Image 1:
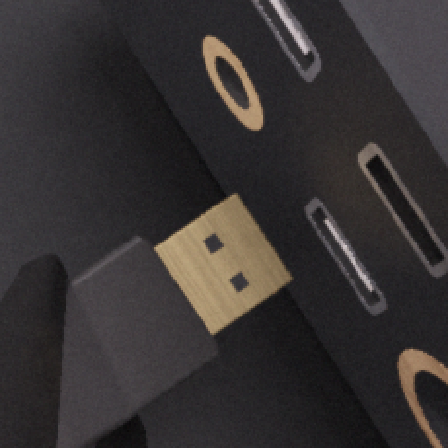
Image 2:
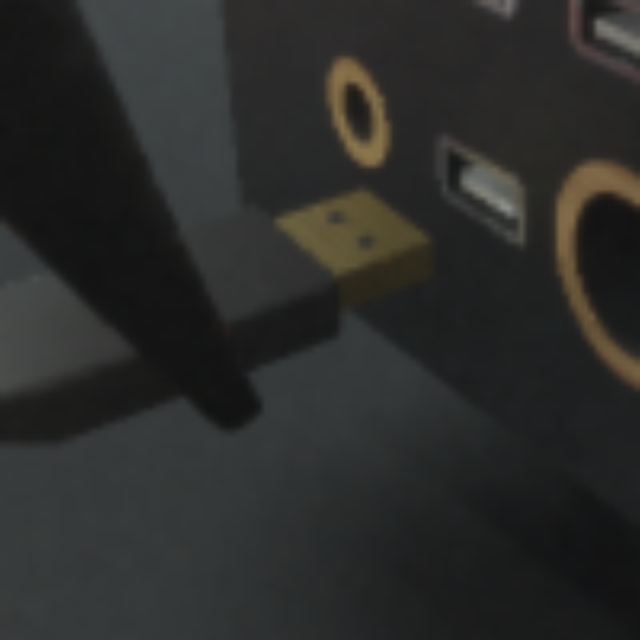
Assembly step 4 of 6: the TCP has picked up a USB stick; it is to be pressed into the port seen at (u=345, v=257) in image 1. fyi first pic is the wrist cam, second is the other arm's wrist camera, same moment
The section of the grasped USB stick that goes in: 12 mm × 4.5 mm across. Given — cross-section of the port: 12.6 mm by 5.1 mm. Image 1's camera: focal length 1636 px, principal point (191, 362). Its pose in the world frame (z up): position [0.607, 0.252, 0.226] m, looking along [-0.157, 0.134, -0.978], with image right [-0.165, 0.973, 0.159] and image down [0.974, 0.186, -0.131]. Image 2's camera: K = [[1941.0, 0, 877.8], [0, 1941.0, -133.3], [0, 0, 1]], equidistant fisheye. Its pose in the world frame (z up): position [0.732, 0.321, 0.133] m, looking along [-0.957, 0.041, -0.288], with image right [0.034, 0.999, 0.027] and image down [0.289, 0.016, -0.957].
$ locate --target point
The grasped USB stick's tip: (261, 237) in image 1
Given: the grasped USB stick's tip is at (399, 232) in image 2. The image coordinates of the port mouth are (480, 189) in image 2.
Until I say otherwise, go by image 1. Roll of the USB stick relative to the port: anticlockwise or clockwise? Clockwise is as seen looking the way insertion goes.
Clockwise
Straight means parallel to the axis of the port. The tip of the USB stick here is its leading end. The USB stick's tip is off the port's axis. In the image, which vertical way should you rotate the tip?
Down
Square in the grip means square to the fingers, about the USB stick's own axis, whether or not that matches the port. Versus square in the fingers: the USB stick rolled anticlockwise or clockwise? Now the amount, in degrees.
Anticlockwise, 21°
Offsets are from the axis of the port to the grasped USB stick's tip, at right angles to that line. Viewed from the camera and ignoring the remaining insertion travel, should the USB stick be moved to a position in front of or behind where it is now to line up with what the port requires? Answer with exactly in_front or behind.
in_front
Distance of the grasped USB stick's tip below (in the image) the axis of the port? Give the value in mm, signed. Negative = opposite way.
-7
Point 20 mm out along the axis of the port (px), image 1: (199, 350)
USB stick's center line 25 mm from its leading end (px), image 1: (84, 358)
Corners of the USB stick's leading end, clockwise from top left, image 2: (365, 187), (433, 239), (433, 278), (366, 225)
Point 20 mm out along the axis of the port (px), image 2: (302, 249)
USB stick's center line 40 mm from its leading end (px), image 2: (38, 360)
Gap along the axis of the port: 5 mm
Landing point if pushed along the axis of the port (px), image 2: (443, 217)
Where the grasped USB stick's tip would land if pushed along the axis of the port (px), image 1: (298, 214)
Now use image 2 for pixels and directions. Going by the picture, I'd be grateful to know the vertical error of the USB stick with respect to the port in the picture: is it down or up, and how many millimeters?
Down, 1 mm
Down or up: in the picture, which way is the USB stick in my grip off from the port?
down
